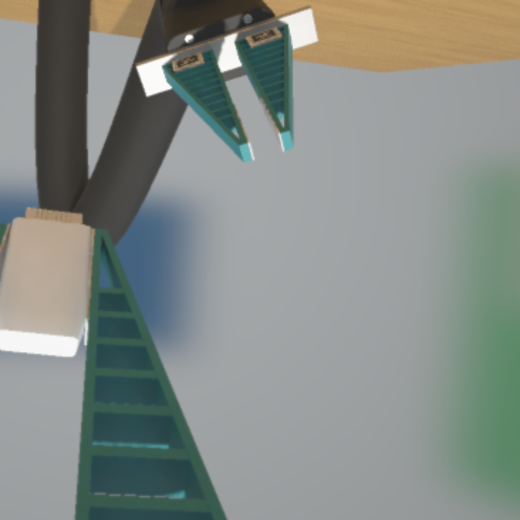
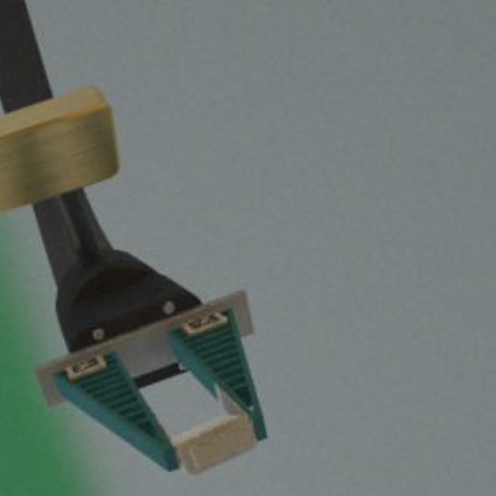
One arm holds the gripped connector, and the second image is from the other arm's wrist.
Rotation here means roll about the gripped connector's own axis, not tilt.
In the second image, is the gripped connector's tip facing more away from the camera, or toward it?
Toward
